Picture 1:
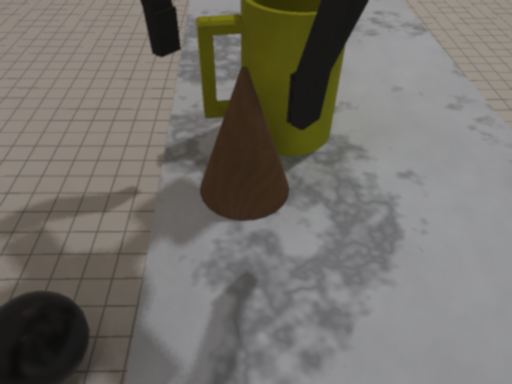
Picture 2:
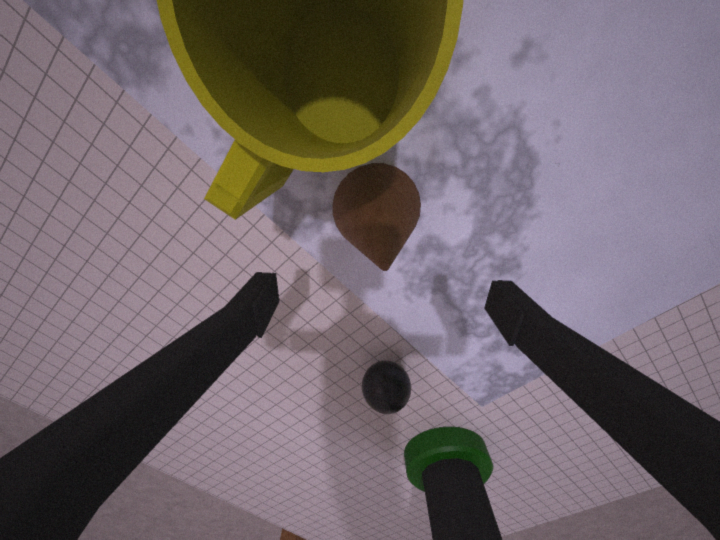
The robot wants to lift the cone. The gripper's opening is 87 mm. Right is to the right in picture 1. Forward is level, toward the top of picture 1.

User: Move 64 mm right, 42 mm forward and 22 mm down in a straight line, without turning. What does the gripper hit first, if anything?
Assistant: The mug
